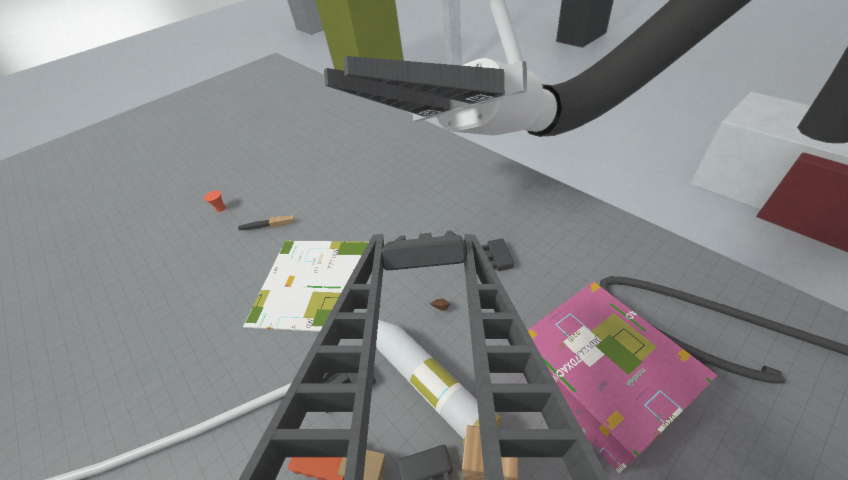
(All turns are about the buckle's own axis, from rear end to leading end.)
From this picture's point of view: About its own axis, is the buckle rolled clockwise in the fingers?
no
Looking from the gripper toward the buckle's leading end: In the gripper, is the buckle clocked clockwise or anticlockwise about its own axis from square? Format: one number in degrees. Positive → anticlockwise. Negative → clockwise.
6
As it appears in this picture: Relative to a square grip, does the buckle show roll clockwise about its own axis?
no
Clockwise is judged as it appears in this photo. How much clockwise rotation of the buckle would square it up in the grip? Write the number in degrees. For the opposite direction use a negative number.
6
